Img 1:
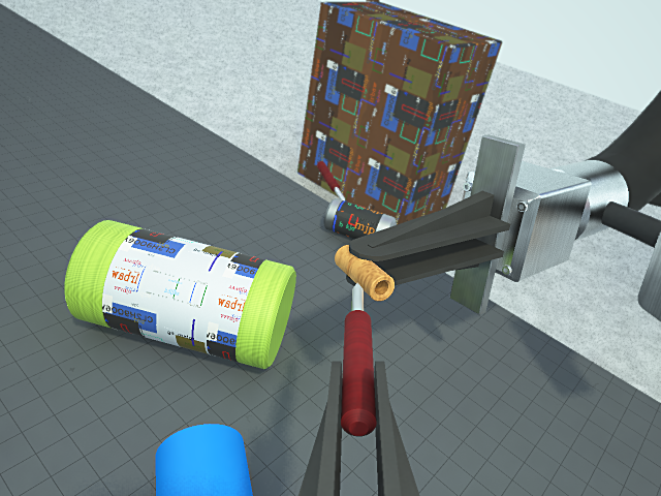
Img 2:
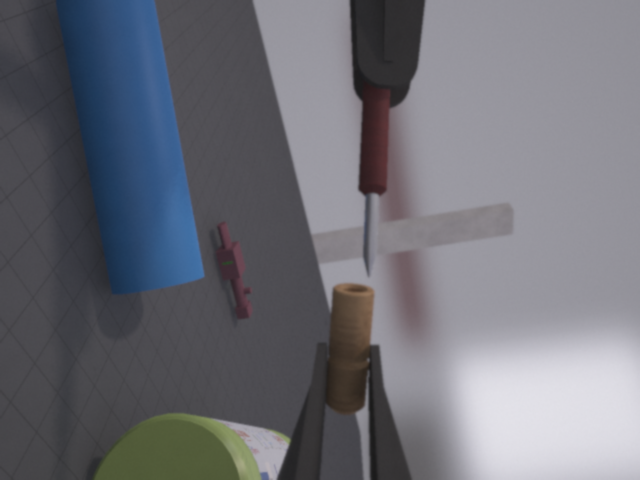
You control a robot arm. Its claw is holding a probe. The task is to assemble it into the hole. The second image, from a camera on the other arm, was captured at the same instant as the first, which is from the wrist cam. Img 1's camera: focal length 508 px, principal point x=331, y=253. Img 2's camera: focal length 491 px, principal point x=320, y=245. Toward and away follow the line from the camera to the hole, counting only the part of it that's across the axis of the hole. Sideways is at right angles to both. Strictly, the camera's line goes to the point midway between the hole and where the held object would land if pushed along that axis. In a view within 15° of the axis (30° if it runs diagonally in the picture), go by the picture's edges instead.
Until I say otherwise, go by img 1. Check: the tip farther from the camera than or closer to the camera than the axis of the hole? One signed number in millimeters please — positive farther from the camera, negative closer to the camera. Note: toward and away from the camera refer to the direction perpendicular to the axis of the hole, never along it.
-11

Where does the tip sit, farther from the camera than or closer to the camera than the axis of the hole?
closer

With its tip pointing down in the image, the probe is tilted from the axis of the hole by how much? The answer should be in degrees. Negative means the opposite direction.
-19.1

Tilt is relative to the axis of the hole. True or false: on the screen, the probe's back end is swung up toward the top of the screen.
False

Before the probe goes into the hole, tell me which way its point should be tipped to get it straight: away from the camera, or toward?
Toward

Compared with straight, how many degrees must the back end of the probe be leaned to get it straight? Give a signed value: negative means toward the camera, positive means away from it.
+19.3°

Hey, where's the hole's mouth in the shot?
x=382, y=288

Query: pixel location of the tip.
x=357, y=283

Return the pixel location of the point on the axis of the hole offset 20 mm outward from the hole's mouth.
x=411, y=314

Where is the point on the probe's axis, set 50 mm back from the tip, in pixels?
x=358, y=366

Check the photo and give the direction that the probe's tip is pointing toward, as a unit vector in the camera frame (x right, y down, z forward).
[0.04, -0.41, 0.91]

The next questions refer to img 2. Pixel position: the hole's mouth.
x=353, y=288

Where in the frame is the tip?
x=369, y=277

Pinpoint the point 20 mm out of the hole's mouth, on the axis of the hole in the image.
x=359, y=211

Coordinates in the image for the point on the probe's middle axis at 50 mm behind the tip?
x=375, y=118

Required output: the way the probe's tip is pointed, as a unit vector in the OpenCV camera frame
[-0.06, 0.96, -0.27]

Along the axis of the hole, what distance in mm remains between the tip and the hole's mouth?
0 mm

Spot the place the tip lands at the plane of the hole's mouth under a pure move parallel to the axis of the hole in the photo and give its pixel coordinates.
x=368, y=278

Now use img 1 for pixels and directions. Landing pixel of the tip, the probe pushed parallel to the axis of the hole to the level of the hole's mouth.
x=357, y=282

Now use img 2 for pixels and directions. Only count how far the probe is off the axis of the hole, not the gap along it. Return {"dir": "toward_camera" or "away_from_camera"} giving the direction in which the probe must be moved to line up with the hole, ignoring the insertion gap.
{"dir": "toward_camera"}

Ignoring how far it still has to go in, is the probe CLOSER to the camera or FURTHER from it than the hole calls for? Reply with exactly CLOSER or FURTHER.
FURTHER
